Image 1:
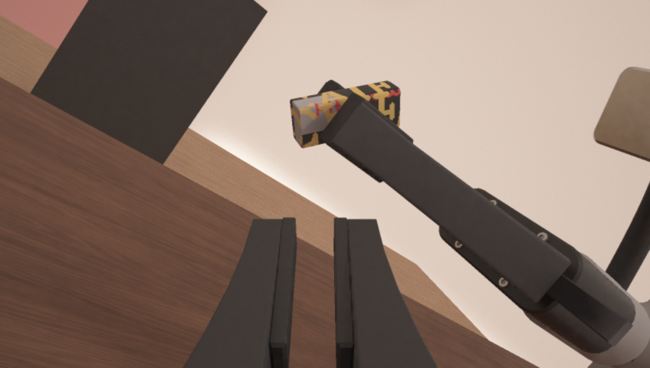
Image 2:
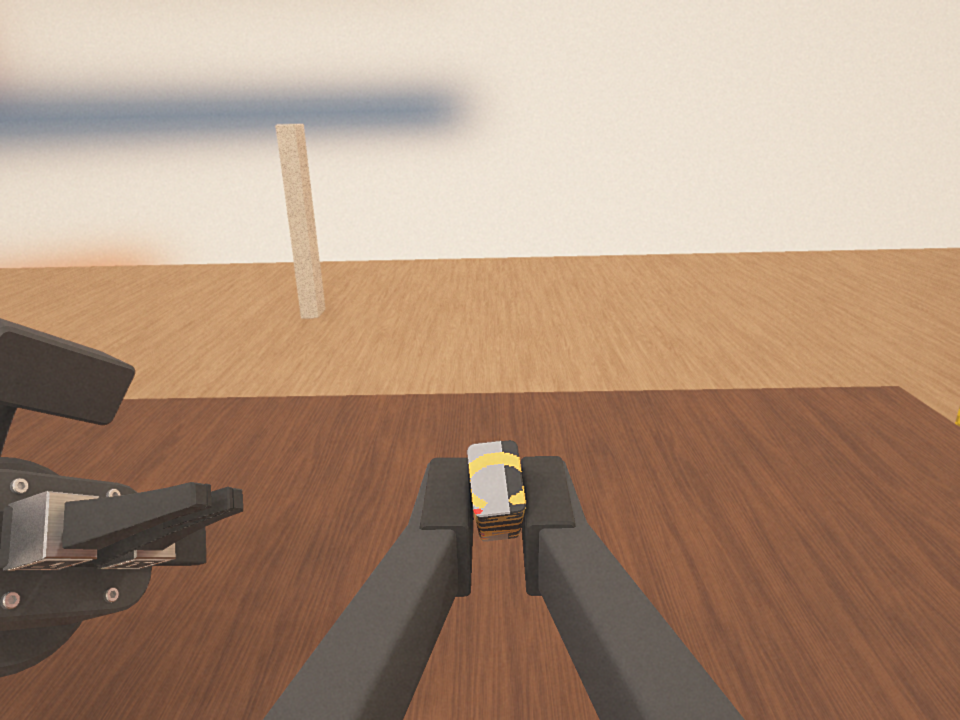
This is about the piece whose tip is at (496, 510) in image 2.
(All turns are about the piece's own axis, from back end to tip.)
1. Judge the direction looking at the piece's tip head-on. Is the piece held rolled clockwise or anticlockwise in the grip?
Clockwise
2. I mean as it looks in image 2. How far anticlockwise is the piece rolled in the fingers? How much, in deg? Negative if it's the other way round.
+5.9
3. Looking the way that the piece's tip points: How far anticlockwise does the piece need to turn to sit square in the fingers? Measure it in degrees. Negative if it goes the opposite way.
-5.9
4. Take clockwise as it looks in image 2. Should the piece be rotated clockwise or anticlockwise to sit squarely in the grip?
Clockwise
